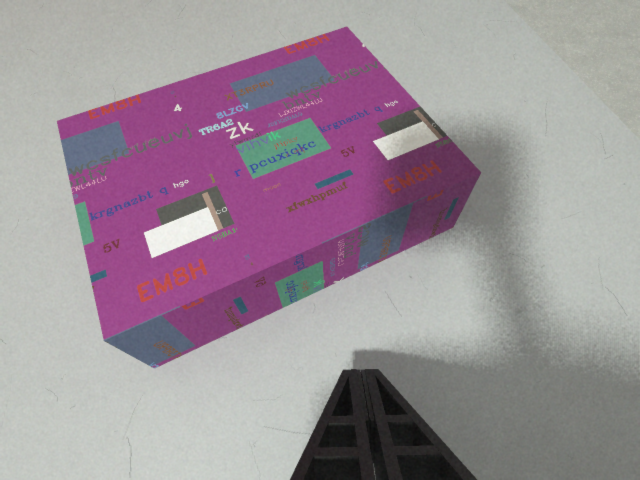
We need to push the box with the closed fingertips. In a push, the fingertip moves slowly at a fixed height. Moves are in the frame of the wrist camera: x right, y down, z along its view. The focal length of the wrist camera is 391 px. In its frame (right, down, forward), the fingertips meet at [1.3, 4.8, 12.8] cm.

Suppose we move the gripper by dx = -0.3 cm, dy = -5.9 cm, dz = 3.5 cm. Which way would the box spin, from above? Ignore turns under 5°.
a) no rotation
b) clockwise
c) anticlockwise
c

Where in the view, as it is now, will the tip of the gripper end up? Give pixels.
[344, 213]

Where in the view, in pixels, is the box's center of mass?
[262, 176]

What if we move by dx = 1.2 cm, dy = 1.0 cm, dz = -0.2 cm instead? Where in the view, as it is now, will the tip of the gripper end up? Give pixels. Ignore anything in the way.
[397, 420]

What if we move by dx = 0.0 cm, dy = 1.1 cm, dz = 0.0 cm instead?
[360, 422]
